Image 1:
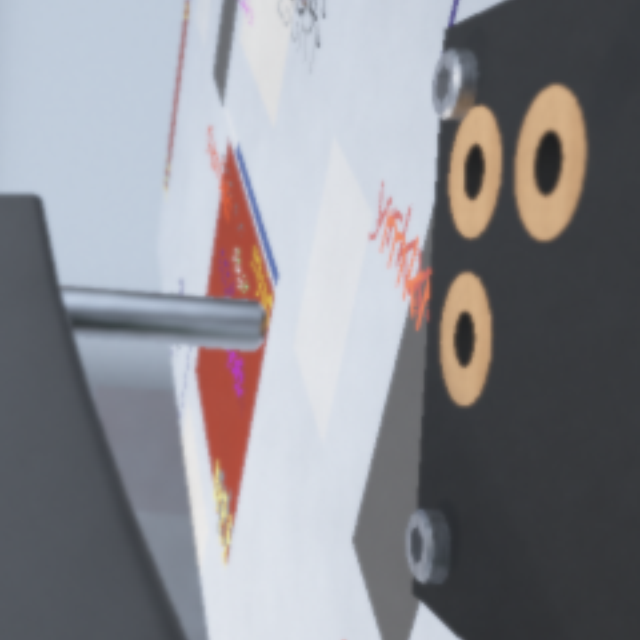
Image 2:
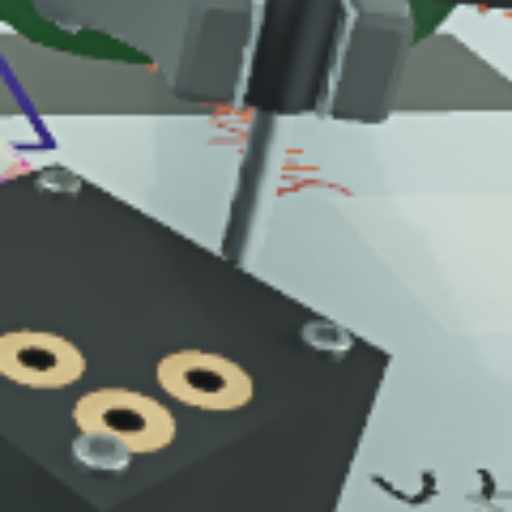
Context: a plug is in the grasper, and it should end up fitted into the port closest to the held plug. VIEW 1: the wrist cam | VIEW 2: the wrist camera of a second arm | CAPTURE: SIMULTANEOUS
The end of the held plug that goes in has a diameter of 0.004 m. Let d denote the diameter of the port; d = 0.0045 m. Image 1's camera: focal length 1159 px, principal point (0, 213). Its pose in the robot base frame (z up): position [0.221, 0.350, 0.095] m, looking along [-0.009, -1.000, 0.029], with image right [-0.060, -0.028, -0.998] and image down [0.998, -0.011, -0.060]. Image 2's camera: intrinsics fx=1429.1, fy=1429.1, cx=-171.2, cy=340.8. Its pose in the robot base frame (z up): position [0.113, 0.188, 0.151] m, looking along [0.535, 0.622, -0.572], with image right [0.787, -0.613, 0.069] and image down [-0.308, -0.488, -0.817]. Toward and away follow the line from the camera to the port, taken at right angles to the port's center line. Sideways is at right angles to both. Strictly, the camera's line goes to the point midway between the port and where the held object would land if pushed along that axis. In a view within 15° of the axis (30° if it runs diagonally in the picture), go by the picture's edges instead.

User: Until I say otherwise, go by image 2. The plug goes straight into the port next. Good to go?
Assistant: Yes. It's lined up and straight, so push it straight in.
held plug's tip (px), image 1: (262, 326)
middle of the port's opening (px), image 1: (464, 338)
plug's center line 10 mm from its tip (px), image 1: (135, 316)
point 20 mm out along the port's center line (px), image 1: (207, 322)
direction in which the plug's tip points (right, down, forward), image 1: [1.00, 0.08, -0.01]
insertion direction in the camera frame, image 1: [1.00, 0.06, -0.03]
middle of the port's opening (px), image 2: (204, 380)
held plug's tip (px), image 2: (238, 258)
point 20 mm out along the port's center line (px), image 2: (248, 222)
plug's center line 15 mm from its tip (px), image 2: (270, 126)
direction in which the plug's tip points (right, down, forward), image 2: [-0.04, 0.82, 0.57]
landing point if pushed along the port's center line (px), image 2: (205, 380)
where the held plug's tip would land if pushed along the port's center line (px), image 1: (464, 338)
